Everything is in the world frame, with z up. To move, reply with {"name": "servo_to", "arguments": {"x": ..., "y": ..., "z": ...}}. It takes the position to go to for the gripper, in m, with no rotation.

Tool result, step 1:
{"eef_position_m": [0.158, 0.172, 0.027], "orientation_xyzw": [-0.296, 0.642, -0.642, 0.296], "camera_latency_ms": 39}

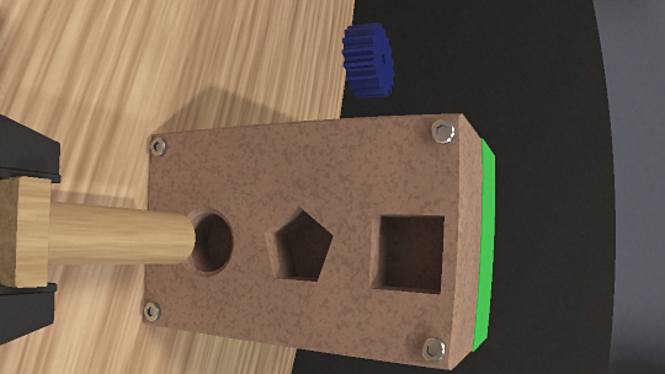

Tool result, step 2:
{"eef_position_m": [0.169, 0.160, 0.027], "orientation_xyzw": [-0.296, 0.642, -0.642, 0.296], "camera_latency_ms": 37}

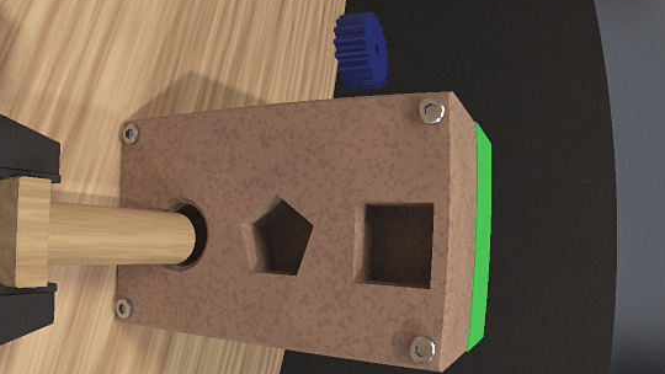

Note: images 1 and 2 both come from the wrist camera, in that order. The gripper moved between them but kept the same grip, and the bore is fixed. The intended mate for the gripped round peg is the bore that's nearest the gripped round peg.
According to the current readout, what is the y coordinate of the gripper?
0.160 m

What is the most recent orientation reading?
[-0.296, 0.642, -0.642, 0.296]
